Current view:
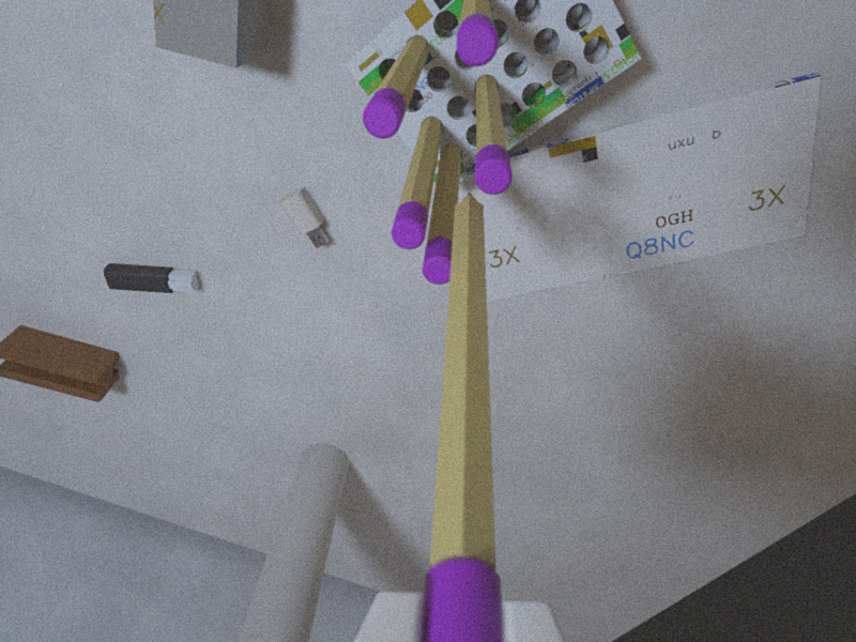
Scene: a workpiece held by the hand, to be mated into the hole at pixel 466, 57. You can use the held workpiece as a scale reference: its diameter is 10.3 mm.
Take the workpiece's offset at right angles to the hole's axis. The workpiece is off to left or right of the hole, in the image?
Right
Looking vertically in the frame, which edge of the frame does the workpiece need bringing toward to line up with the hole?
The top edge
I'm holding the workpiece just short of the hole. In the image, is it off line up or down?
down
